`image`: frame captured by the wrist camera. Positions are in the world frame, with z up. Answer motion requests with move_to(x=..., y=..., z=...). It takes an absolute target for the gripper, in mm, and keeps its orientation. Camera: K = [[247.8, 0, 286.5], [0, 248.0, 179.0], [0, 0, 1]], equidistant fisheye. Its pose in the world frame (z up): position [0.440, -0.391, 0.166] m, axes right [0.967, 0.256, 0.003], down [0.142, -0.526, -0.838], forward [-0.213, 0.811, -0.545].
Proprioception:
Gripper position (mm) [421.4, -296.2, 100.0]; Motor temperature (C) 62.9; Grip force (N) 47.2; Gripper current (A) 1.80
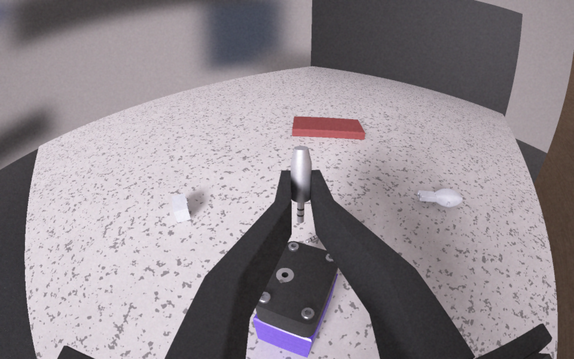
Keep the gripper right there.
move_to(x=421.4, y=-296.2, z=100.0)

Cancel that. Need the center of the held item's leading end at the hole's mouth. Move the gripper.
move_to(x=417.2, y=-310.4, z=72.2)
